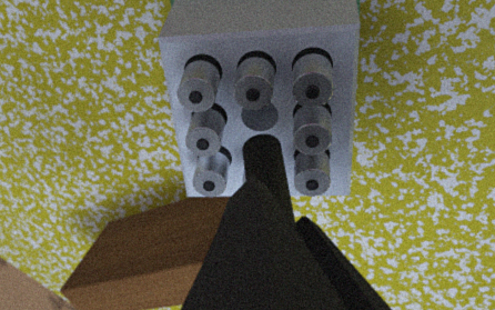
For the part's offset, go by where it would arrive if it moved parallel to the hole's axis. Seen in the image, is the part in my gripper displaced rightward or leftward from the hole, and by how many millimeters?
Rightward, 1 mm
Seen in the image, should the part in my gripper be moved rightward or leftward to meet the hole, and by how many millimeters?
Leftward, 1 mm
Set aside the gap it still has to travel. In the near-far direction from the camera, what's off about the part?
It's too near the camera.
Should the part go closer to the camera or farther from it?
Farther
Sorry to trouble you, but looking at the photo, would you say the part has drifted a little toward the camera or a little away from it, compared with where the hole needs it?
toward
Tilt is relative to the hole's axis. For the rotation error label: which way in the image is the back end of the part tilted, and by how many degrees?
Right, 10°
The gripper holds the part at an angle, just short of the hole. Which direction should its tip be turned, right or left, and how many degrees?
Right, 10 degrees
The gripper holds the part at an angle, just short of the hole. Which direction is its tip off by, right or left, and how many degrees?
Left, 10 degrees
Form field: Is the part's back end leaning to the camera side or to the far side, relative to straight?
The back end leans 7° to the far side.
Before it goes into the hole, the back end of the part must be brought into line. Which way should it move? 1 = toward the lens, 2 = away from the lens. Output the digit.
1
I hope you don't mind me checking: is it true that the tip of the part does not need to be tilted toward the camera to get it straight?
Yes
